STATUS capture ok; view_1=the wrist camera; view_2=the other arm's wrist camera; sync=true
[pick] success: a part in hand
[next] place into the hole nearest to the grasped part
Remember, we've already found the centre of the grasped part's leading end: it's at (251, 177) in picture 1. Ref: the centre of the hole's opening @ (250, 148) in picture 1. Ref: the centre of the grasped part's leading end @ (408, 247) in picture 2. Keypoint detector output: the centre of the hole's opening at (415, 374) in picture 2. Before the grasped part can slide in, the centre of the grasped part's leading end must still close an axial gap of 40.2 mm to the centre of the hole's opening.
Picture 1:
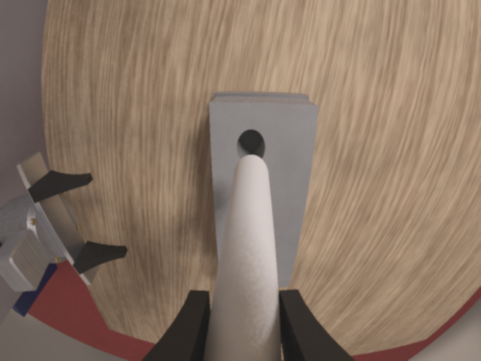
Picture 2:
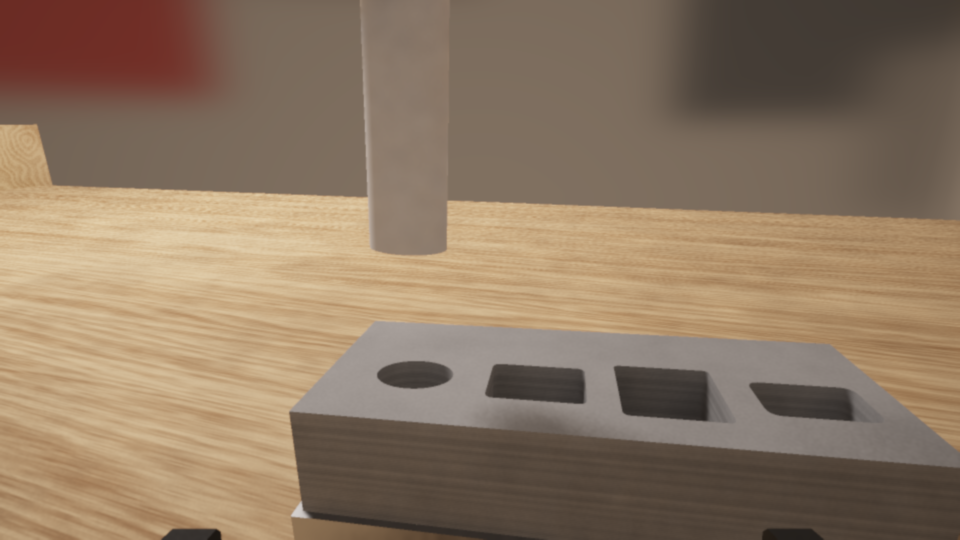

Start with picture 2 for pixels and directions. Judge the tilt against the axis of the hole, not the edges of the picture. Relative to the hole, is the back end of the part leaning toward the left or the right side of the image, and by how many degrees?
Toward the right side, 2 degrees
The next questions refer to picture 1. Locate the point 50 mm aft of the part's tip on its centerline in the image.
(247, 261)
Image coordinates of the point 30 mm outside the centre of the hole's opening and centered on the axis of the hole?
(251, 167)
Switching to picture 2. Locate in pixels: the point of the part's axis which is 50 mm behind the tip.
(405, 57)
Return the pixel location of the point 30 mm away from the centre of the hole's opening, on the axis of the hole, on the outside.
(409, 281)
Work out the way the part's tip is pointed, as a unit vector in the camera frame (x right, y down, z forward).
[-0.03, 0.95, 0.31]
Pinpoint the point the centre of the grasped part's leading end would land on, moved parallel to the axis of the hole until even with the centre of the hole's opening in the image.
(415, 374)
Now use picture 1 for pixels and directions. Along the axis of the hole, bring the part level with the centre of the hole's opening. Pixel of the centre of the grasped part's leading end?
(250, 148)
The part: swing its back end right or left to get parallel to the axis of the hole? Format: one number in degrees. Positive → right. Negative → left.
1
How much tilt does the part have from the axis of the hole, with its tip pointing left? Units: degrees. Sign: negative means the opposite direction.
-1
